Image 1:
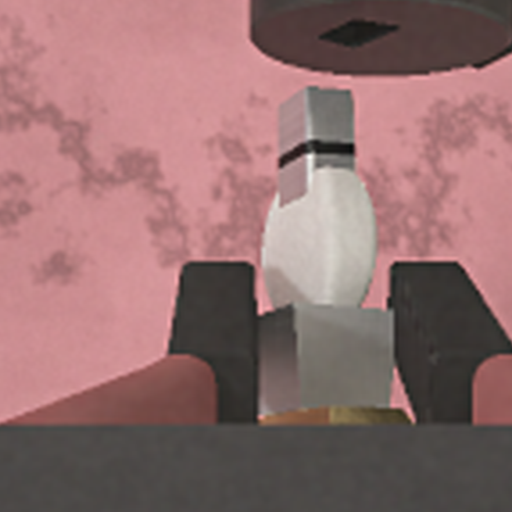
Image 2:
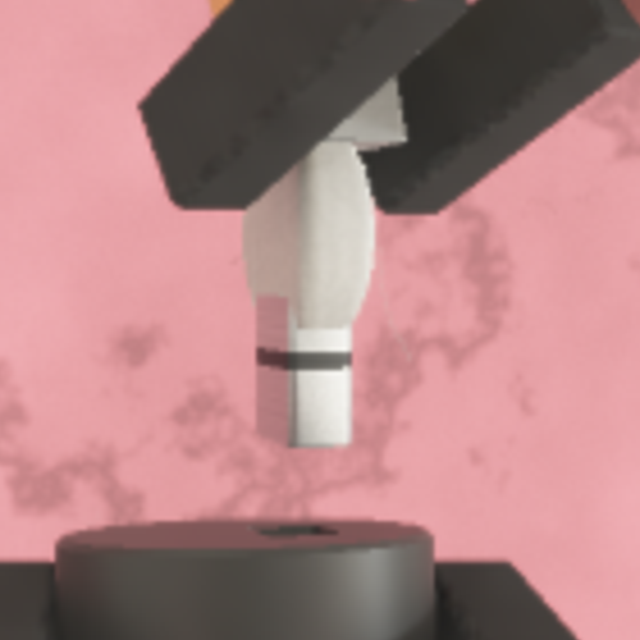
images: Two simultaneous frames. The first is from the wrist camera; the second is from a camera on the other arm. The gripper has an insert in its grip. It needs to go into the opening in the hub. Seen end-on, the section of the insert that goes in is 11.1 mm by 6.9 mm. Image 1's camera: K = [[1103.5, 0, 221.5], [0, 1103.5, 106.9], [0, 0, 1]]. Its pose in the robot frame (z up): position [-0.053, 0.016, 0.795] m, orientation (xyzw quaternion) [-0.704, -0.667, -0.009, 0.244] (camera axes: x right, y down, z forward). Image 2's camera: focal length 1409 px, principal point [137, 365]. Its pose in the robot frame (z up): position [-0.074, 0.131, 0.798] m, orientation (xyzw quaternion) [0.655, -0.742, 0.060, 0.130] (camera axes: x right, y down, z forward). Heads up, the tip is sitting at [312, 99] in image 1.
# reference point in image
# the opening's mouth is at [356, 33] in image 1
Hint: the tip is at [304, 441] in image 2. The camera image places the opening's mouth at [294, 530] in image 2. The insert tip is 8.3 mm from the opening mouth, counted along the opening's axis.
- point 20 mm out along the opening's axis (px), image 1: [354, 181]
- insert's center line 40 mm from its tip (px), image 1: [321, 406]
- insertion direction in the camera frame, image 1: [0.04, -0.97, 0.24]
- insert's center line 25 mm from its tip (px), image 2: [304, 187]
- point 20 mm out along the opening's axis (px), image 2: [288, 319]
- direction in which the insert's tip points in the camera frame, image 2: [0.01, 1.00, 0.07]
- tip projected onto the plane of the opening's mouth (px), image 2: [307, 525]
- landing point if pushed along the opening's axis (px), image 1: [314, 41]
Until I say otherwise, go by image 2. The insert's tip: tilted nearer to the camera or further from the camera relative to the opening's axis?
further
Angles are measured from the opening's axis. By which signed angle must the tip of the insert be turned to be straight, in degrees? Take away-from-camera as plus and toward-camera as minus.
-6°
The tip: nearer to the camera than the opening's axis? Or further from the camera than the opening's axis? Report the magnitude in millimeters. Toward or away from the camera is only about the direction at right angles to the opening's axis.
further, 6.6 mm
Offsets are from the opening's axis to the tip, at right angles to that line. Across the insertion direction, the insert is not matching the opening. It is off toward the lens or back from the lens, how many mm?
Back from the lens, 6.6 mm.
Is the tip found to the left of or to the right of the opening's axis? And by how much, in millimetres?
right, 1.2 mm
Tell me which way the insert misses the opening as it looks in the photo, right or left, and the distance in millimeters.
Right, 1.2 millimeters
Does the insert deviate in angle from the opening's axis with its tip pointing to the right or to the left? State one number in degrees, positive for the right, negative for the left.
-2
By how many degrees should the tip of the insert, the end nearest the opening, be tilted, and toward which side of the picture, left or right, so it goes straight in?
2° to the right
